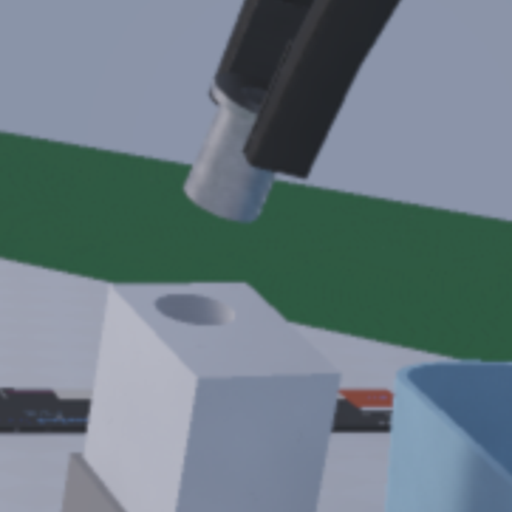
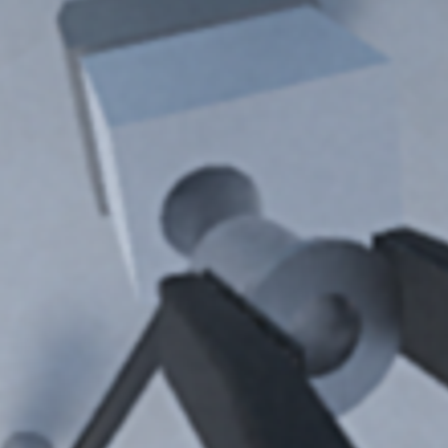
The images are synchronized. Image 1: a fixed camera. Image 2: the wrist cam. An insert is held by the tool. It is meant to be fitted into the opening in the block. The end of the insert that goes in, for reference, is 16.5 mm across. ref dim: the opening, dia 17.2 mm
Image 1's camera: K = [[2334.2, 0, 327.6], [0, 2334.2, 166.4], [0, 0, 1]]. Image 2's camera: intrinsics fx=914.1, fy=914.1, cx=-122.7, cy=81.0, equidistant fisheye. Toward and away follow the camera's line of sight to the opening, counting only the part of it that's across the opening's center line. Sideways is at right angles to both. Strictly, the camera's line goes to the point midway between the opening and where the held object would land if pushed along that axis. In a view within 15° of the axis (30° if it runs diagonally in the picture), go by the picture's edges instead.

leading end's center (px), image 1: (221, 201)
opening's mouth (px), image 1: (194, 309)
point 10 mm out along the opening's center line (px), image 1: (202, 265)
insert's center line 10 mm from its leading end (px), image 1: (239, 159)
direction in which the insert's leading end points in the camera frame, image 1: [-0.38, 0.86, 0.34]
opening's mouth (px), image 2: (211, 214)
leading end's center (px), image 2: (243, 274)
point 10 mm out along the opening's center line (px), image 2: (226, 242)
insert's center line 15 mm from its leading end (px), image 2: (289, 310)
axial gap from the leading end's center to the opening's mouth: 2.40 cm
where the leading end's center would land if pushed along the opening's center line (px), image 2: (204, 201)
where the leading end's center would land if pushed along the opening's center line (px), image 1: (203, 307)
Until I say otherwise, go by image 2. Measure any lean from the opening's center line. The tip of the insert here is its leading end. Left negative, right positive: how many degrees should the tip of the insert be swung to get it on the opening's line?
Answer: 12°
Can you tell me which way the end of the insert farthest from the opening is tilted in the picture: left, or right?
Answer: Right
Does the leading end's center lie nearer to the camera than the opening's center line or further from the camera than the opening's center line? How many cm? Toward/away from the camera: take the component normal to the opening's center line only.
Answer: nearer, 0.26 cm
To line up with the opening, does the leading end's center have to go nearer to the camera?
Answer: no
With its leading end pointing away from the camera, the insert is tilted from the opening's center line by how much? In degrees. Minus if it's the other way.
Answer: 7
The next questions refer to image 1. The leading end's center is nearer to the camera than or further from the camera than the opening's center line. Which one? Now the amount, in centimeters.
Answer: further, 0.19 cm
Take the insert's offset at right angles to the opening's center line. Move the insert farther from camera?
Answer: No
